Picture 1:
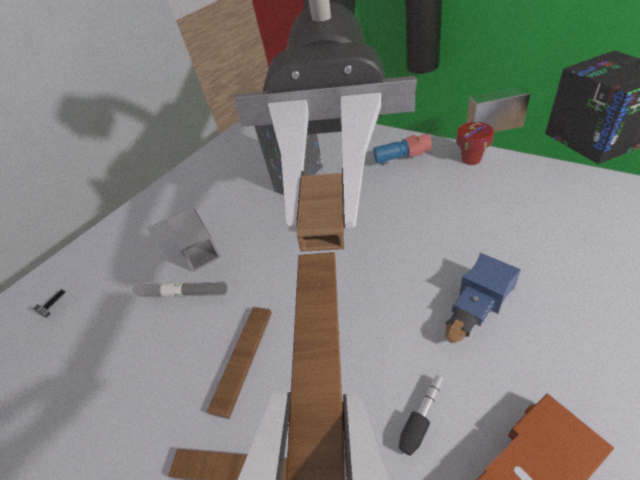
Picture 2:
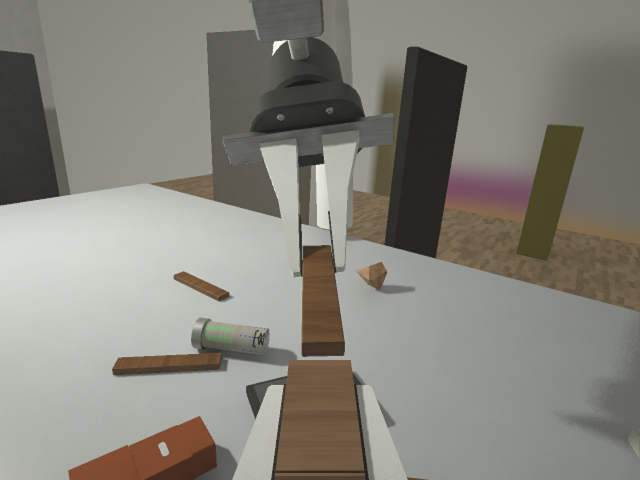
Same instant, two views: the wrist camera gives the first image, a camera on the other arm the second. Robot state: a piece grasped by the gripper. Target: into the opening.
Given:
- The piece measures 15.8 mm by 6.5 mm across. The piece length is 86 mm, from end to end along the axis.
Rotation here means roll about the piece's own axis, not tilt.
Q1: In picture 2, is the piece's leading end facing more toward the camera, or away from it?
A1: Toward

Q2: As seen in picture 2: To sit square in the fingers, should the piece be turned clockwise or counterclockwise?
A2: Counterclockwise

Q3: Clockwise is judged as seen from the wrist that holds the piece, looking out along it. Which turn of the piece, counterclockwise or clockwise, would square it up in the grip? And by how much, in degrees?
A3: Clockwise, 7 deg
